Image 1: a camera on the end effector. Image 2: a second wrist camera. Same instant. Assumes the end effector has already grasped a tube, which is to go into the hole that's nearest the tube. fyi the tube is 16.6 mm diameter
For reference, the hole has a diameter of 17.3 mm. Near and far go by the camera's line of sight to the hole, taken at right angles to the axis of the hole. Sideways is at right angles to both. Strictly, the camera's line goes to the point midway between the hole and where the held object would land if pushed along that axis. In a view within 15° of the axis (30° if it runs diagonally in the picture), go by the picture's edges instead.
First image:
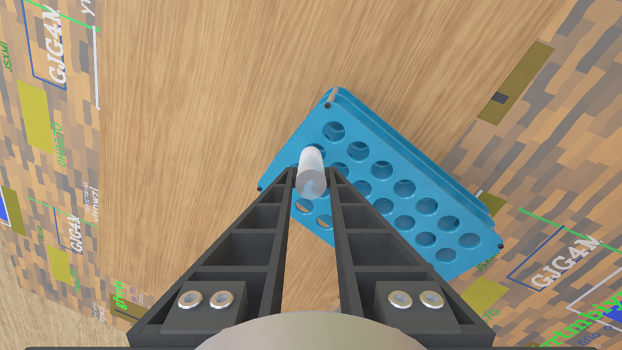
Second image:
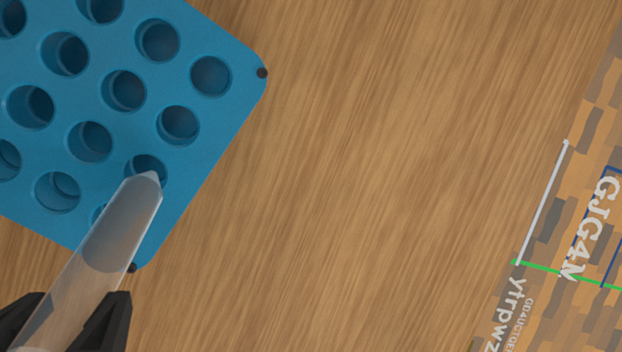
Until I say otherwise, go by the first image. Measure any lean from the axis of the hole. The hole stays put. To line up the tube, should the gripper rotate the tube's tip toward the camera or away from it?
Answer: Rotate the tip 20° toward the camera.

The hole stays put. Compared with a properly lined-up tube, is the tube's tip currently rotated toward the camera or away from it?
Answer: The tip is rotated 20° away from the camera.

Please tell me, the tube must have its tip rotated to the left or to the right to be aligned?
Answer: To the right.

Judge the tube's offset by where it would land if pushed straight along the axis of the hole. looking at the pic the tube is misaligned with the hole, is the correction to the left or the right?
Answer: to the right

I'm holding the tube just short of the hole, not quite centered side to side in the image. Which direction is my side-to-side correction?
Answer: Rightward.

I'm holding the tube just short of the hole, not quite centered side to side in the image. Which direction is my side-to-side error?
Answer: Leftward.
